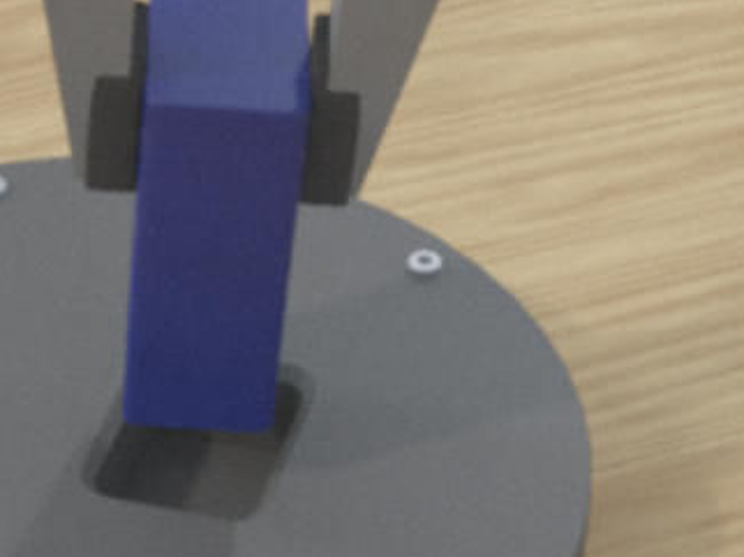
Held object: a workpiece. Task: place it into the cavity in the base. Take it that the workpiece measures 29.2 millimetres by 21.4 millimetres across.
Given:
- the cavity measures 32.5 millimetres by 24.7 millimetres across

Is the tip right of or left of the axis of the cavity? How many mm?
0 mm
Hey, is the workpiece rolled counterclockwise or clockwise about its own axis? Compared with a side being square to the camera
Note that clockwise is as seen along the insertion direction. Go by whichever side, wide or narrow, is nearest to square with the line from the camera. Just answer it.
Counterclockwise
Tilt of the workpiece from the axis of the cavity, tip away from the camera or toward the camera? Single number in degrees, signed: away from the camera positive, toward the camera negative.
2
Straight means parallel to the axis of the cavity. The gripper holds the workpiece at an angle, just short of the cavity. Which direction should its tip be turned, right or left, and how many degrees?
Right, 5 degrees
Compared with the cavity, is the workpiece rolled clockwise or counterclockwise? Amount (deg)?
16° counterclockwise
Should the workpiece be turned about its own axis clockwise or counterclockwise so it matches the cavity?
Clockwise
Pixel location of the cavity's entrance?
[200, 428]
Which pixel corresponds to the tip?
[198, 361]
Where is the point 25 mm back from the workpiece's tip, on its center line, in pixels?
[211, 226]
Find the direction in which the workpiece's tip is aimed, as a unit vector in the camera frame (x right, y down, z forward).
[-0.07, 0.70, 0.71]
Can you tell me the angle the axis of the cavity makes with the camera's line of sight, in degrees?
49
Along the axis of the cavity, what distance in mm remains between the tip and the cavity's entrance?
13 mm
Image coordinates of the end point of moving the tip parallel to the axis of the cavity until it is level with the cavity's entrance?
[199, 429]
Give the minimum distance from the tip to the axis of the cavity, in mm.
0
